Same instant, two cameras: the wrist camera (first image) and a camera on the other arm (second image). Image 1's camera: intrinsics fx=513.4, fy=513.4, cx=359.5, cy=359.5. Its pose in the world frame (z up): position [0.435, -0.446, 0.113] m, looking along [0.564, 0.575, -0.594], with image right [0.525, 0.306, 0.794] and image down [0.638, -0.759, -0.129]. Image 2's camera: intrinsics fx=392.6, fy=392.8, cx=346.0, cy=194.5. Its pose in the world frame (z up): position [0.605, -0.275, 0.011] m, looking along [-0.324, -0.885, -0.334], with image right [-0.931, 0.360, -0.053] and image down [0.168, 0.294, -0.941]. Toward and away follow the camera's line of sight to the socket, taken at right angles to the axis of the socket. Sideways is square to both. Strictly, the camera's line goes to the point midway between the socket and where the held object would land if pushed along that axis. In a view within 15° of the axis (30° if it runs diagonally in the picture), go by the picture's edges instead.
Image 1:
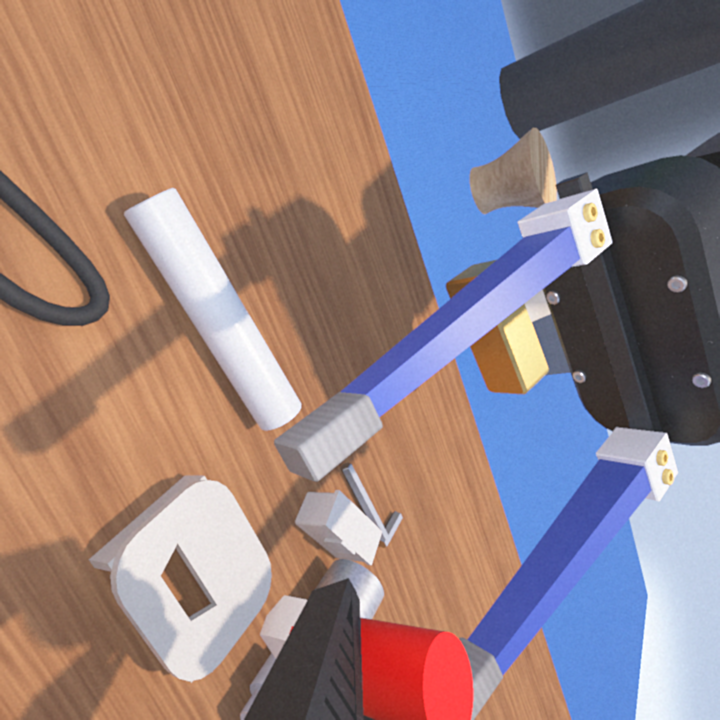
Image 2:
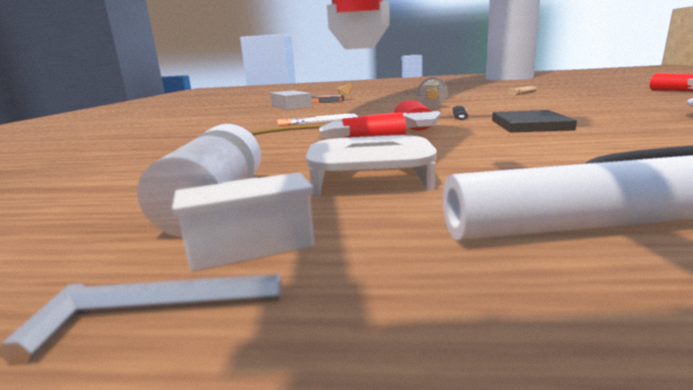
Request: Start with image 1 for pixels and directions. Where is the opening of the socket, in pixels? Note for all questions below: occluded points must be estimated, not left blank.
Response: (187, 586)
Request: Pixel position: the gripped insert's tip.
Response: (272, 639)
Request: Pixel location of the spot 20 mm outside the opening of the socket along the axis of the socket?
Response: (231, 596)
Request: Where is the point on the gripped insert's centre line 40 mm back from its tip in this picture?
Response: (413, 678)
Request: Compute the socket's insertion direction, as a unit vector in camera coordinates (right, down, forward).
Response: [-0.79, 0.13, 0.59]
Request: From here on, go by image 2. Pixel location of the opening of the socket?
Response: (373, 144)
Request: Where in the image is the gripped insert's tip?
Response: (359, 48)
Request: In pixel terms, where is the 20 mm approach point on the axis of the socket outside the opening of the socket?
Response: (371, 96)
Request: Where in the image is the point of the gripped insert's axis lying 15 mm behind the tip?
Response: (357, 8)
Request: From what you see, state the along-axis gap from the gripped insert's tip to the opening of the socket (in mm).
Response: 38.5 mm
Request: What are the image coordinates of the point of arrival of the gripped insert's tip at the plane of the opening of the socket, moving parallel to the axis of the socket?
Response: (362, 142)
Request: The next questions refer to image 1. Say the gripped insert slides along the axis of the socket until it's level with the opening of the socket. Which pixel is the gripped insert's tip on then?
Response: (180, 613)
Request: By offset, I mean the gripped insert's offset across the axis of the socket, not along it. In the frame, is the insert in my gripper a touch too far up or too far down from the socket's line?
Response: down
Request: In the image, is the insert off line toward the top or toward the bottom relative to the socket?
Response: Toward the bottom
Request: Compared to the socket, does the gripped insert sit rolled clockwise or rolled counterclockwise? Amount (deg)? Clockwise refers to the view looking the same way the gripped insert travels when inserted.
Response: Counterclockwise, 2°
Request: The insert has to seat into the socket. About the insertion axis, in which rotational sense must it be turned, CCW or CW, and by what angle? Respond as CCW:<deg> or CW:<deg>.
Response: CW:2
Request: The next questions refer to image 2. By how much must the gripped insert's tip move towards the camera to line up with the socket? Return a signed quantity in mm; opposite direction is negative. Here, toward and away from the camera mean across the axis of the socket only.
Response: +5.5
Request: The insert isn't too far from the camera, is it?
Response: Yes, it is.
